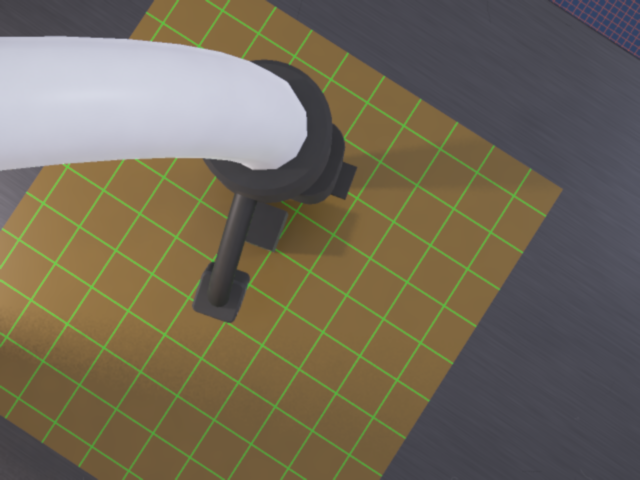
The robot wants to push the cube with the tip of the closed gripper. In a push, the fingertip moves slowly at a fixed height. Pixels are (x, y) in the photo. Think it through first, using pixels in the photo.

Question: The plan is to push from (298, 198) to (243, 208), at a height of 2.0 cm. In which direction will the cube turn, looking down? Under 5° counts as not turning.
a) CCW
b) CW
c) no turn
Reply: Center of mass: (261, 225)
Looking along the push, its line passes 1.5 cm right of the center of mass.
Pushing on the right turns it counterclockwise.
Answer: a
